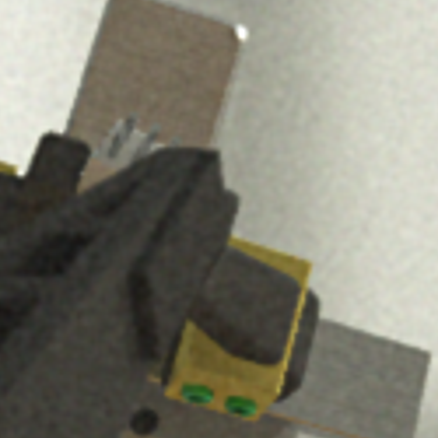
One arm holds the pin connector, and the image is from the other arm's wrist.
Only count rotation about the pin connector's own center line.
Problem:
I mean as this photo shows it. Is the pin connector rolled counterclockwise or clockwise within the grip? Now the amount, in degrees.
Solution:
clockwise, 12°
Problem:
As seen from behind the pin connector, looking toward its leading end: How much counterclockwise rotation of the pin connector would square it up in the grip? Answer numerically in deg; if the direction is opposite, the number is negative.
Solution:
-12
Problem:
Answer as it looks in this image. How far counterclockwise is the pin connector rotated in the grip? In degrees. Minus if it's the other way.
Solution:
-12
